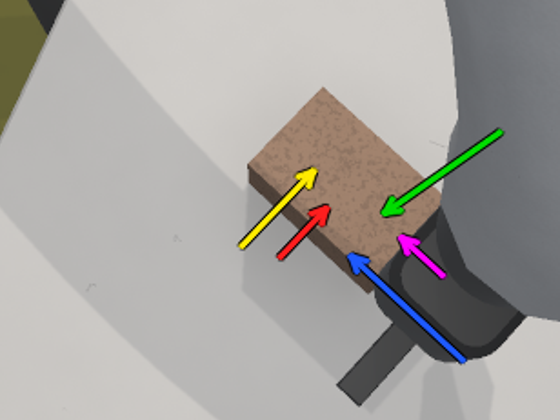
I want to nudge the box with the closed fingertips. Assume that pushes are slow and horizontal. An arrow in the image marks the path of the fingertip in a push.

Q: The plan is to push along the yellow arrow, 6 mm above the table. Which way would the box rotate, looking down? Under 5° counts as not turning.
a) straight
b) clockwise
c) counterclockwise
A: b
